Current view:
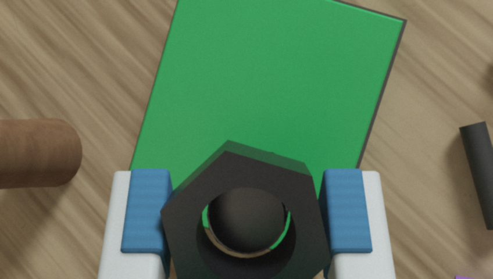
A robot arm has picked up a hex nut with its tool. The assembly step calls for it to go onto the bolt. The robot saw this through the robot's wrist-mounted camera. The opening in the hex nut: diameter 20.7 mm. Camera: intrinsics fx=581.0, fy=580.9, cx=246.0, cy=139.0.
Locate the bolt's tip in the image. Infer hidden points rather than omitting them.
[246, 215]

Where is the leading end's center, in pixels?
[246, 215]

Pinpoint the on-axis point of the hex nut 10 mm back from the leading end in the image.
[246, 227]

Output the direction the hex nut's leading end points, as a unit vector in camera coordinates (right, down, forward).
[0.00, -0.13, 0.99]

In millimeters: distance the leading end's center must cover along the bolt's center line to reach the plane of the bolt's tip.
Hard to tell when looking along the axis: probably 0 to 7 mm. A side view would settle it.

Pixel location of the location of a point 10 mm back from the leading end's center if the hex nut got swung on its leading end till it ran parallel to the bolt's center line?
[241, 224]

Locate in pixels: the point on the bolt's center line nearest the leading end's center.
[245, 217]

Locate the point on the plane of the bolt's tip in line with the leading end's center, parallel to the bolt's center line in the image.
[247, 213]

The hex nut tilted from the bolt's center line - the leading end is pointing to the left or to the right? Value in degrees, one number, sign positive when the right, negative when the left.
-6

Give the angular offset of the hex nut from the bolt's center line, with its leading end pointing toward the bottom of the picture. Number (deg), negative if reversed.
-4

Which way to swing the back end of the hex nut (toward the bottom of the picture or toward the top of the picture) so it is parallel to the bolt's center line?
Up
